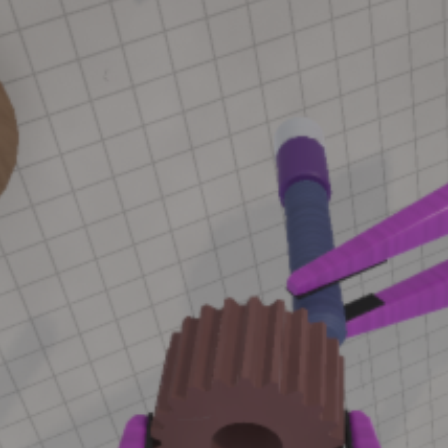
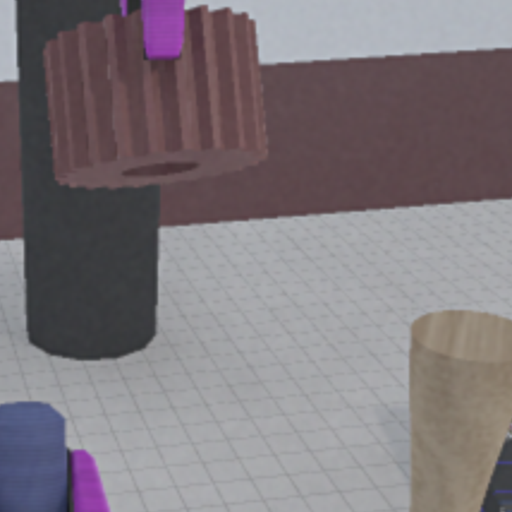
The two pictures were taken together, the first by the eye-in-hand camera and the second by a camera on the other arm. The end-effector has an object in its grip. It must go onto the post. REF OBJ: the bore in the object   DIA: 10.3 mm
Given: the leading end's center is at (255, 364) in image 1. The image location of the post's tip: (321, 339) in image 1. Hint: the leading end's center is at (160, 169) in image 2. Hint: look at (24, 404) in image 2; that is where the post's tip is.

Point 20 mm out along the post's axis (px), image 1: (329, 411)
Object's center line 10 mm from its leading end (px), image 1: (250, 411)
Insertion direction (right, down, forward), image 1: [-0.03, -0.61, 0.79]
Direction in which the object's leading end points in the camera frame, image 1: [0.06, -0.67, 0.74]
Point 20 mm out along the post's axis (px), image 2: (20, 237)
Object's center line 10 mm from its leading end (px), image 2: (153, 92)
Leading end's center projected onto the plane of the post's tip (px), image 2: (162, 389)
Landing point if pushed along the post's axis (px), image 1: (252, 260)
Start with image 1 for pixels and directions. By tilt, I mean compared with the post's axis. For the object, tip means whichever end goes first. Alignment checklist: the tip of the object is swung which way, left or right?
right
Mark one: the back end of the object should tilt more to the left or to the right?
right
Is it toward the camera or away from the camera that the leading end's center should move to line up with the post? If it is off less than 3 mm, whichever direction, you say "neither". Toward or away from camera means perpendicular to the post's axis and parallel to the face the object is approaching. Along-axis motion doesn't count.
Away
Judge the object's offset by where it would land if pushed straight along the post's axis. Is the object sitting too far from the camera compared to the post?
No
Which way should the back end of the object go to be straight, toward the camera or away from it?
Toward the camera, by 4°.
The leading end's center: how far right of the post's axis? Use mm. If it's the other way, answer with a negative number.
-11.4
